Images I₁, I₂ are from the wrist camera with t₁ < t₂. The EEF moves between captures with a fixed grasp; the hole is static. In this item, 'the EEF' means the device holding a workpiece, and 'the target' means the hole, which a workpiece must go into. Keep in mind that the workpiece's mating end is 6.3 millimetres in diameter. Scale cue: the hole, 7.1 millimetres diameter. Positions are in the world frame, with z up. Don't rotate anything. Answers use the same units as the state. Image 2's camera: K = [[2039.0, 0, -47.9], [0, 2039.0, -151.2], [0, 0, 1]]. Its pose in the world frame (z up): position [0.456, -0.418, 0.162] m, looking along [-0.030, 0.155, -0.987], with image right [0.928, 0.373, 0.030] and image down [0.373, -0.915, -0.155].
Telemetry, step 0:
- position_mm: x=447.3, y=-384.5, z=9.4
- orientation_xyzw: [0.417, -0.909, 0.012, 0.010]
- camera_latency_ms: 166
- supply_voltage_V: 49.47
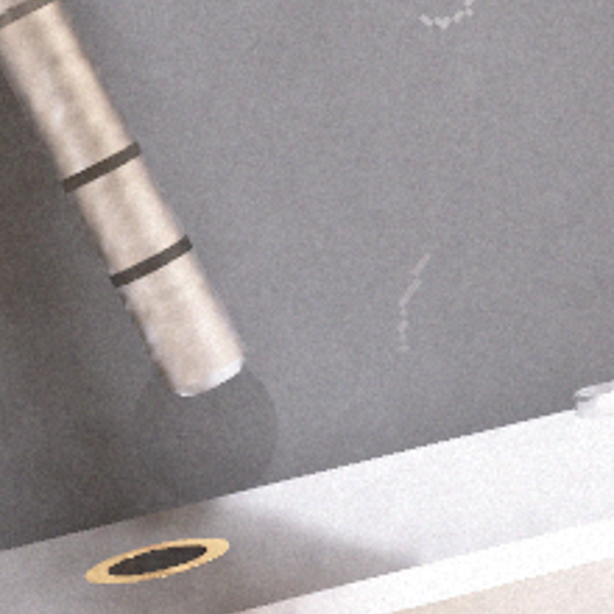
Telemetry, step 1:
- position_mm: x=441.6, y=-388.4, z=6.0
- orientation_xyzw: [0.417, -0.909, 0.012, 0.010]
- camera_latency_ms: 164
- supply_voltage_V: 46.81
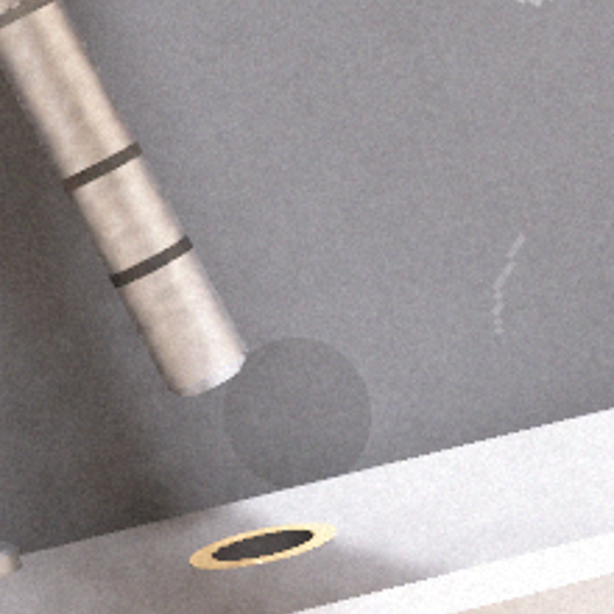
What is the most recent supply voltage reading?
46.81 V
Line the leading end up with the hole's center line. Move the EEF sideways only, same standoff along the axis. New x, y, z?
x=441.4, y=-388.5, z=12.5
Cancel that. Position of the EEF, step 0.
x=447.3, y=-384.5, z=9.4
